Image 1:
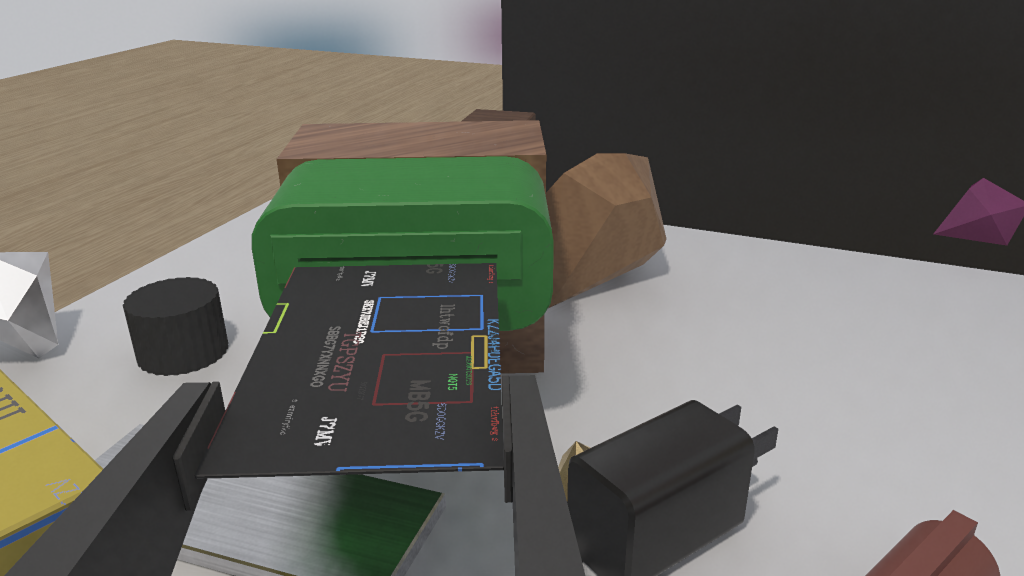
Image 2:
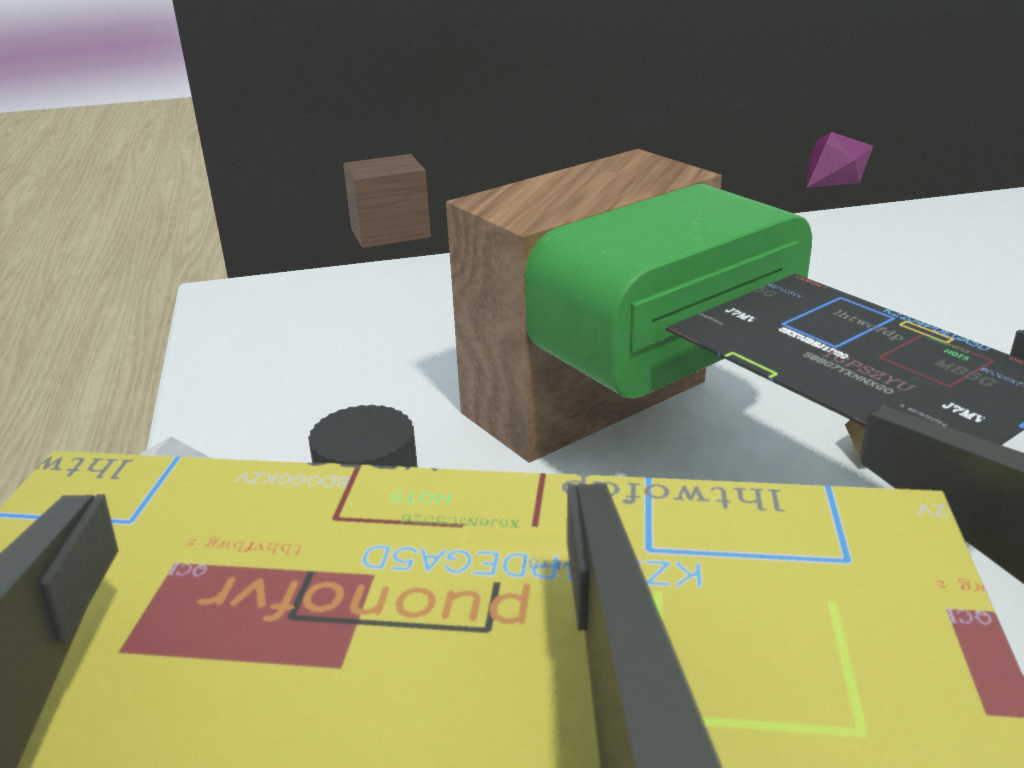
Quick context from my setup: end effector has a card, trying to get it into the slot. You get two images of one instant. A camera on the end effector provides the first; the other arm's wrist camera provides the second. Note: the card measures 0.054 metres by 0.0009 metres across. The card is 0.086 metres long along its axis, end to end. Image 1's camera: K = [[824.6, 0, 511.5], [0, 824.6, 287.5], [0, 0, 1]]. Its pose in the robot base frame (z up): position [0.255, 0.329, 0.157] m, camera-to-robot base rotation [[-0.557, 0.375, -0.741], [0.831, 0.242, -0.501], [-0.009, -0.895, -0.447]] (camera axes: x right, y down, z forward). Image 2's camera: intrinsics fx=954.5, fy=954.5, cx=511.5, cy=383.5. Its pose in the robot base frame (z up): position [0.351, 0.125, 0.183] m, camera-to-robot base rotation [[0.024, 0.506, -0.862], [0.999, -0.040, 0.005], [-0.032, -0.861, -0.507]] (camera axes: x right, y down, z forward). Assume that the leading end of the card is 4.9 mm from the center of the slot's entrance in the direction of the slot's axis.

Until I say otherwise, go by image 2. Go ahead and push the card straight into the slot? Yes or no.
Yes. It's lined up and straight, so slide it straight in.
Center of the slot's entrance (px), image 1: [397, 258]
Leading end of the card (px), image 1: [395, 266]
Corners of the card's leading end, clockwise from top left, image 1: [299, 266], [491, 262], [491, 265], [300, 269]
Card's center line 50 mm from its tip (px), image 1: [374, 364]
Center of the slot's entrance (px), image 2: [720, 294]
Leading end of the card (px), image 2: [733, 300]
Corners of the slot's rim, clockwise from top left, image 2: [654, 318], [780, 268], [779, 272], [653, 323]
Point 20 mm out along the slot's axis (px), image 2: [774, 318]
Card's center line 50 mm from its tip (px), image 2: [886, 365]
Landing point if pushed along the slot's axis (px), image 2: [720, 294]
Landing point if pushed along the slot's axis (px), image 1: [397, 258]
